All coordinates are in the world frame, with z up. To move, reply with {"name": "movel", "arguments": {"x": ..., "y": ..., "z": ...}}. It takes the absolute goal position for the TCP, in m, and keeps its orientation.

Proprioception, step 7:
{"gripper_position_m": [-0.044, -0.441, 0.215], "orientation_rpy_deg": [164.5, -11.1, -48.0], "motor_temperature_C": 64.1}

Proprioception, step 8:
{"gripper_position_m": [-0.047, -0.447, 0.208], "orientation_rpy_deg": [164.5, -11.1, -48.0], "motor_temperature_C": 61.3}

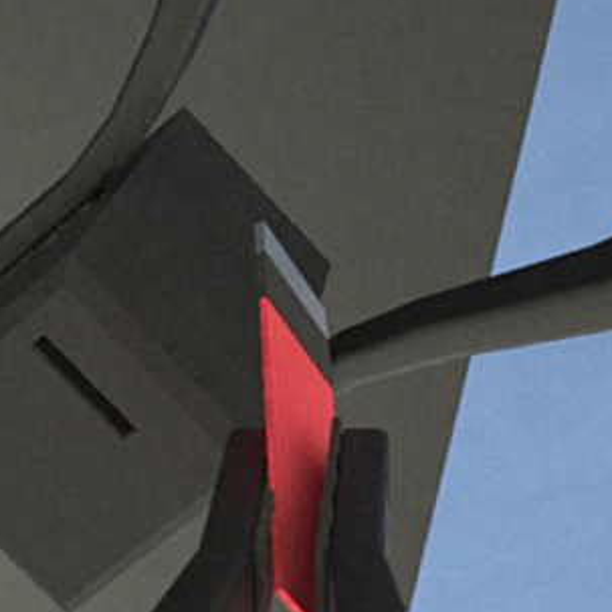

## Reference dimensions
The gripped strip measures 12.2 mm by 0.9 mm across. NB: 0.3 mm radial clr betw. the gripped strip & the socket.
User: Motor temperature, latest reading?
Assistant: 61.3 C

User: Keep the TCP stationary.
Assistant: {"name": "movel", "arguments": {"x": -0.047, "y": -0.447, "z": 0.208}}
